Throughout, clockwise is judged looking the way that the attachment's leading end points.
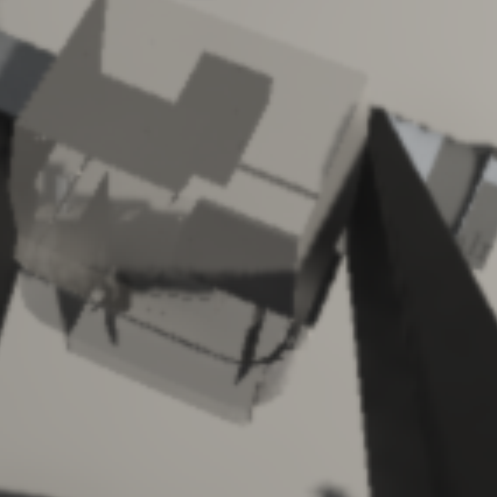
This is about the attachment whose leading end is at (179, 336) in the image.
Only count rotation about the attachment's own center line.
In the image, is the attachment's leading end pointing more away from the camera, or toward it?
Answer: Away

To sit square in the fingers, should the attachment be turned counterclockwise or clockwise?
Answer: Counterclockwise
